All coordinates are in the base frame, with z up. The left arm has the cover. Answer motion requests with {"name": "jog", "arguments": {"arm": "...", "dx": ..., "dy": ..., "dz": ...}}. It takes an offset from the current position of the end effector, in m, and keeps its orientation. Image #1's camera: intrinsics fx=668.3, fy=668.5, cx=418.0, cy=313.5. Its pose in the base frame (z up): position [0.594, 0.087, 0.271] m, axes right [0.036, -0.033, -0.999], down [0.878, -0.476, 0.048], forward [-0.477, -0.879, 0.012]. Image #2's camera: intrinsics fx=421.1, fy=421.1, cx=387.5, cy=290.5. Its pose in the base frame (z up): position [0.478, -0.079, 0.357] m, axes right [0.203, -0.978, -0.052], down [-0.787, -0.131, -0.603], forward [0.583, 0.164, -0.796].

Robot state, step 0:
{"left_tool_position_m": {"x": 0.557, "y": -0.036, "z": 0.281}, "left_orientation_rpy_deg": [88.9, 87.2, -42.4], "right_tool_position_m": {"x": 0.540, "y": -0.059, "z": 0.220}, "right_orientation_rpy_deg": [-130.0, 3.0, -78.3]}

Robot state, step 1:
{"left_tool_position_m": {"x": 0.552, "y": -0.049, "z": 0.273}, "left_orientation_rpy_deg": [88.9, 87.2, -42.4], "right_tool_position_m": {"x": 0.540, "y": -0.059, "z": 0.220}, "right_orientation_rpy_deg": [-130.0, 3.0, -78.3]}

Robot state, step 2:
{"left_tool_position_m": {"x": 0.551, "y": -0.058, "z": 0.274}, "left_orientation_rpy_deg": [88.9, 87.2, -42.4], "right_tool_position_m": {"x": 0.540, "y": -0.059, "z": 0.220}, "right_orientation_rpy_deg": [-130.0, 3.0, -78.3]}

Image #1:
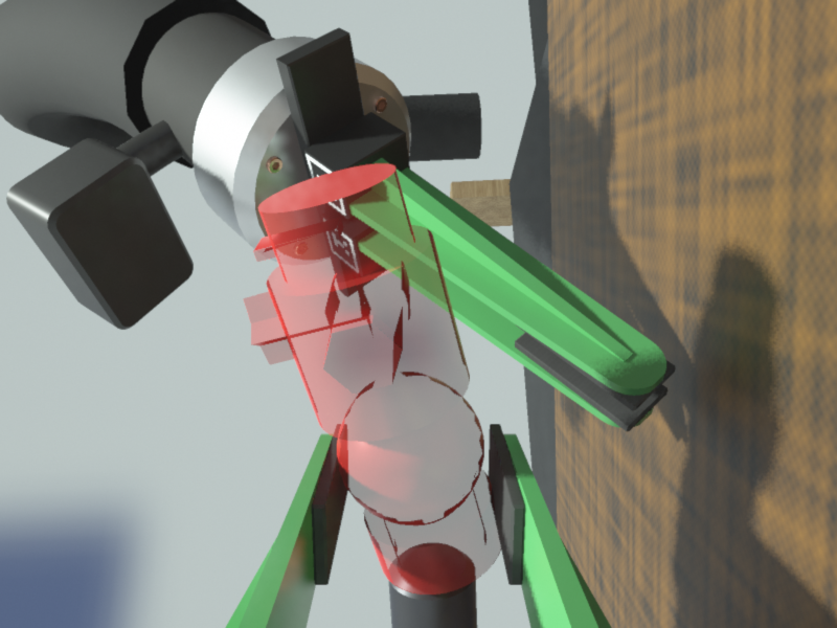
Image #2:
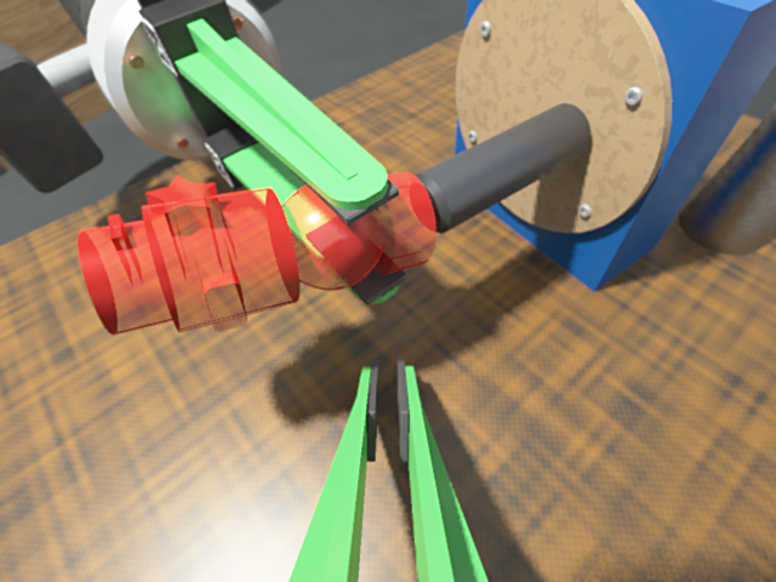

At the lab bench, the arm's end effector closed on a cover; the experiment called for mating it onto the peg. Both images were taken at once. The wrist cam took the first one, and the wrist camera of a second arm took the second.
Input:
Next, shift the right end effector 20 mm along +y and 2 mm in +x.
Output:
{"name": "jog", "arguments": {"arm": "right", "dx": 0.002, "dy": 0.020, "dz": 0.000}}
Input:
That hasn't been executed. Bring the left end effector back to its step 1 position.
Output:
{"name": "jog", "arguments": {"arm": "left", "dx": 0.001, "dy": 0.009, "dz": -0.001}}
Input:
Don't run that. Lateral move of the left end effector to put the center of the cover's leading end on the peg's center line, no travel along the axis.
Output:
{"name": "jog", "arguments": {"arm": "left", "dx": 0.000, "dy": 0.000, "dz": 0.002}}
